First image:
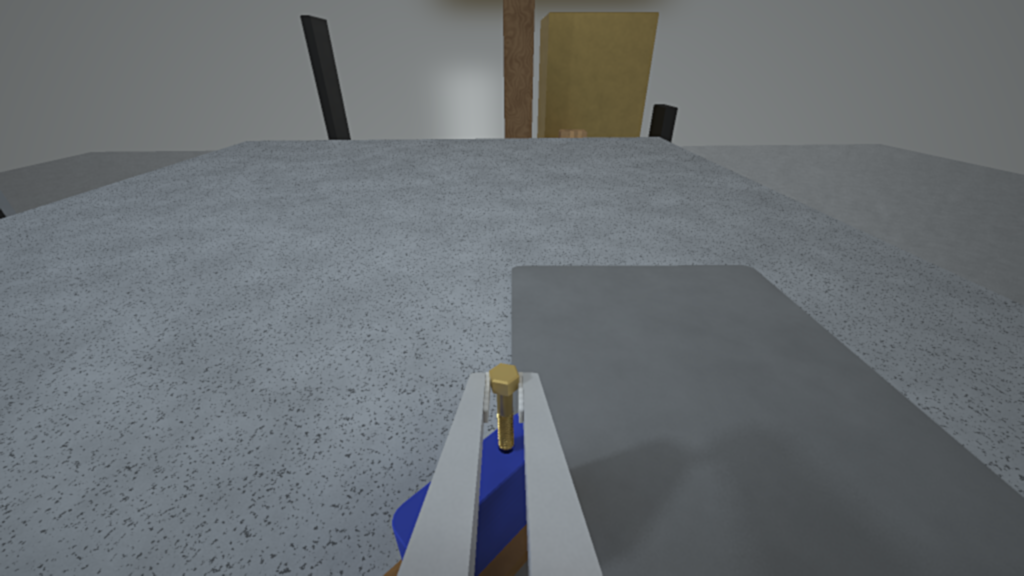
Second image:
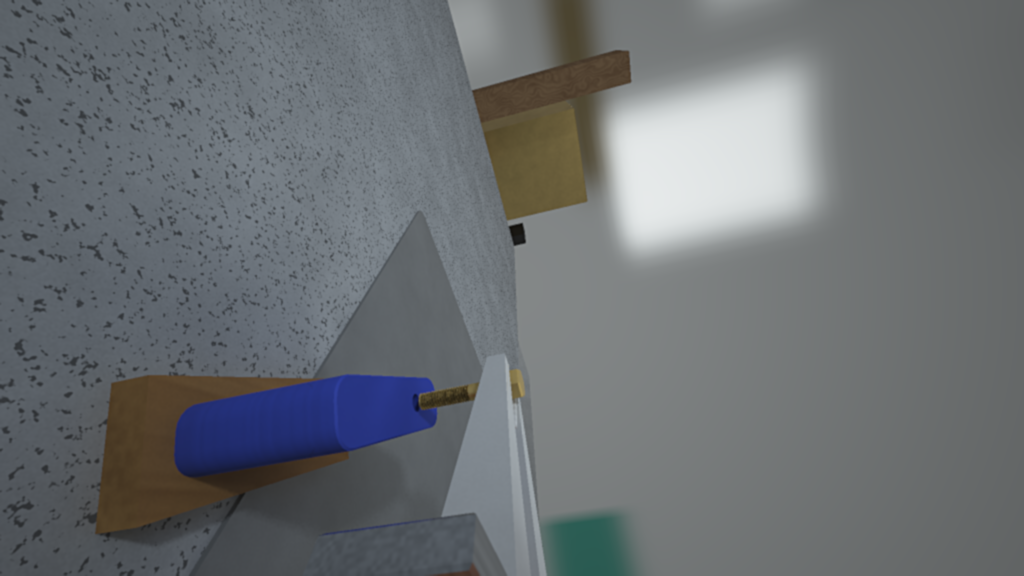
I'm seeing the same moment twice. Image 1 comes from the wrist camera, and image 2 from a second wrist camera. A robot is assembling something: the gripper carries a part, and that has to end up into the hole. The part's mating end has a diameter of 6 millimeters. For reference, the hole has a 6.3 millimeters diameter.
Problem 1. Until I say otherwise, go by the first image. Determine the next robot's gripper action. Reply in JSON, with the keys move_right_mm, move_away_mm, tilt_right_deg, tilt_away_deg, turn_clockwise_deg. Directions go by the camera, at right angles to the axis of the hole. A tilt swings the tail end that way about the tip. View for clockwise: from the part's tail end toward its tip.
{"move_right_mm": 0.0, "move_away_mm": 0.1, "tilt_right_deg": 1, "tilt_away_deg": 0, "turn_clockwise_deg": 0}
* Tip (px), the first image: (506, 443)
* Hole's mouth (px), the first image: (506, 446)
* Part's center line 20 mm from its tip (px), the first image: (505, 406)
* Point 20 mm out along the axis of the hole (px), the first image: (505, 410)
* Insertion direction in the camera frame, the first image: [0.00, 0.86, 0.51]
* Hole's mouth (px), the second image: (416, 402)
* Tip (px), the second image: (421, 401)
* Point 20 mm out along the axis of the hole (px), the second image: (470, 392)
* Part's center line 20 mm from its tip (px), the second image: (475, 391)
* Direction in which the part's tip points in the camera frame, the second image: [-0.97, 0.22, 0.12]
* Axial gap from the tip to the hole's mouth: 2.1 mm
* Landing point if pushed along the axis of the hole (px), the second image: (416, 402)
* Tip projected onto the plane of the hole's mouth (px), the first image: (506, 447)
